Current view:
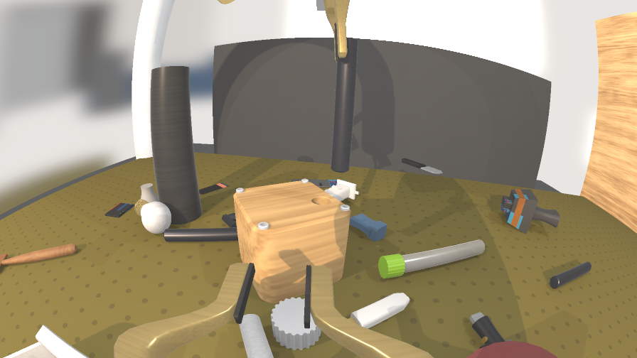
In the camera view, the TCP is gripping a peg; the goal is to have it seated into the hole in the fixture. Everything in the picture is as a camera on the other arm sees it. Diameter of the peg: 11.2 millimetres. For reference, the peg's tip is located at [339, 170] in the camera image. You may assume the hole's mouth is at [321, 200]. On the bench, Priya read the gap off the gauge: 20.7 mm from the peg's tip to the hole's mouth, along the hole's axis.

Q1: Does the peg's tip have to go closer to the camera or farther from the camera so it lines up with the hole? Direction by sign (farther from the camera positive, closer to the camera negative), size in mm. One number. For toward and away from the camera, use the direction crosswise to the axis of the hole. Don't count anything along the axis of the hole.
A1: 0.2

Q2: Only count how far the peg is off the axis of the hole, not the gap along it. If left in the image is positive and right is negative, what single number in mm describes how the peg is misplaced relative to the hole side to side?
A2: -9.8 mm

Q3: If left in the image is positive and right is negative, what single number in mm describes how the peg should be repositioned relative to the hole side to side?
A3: +9.8 mm

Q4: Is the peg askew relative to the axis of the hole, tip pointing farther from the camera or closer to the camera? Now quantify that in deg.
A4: 0.0°

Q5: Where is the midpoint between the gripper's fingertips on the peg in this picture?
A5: [340, 59]

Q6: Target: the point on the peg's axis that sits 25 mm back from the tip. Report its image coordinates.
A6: [342, 128]

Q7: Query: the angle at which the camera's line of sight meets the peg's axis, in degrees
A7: 73.5

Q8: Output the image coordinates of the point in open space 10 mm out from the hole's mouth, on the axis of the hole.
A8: [322, 185]

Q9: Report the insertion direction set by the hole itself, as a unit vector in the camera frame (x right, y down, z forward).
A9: [-0.05, 0.94, 0.33]

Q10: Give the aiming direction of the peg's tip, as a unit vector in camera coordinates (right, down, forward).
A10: [-0.05, 0.94, 0.33]

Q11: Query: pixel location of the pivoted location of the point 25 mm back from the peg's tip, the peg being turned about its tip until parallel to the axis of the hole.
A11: [342, 128]

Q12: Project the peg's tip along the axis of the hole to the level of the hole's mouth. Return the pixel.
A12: [337, 201]
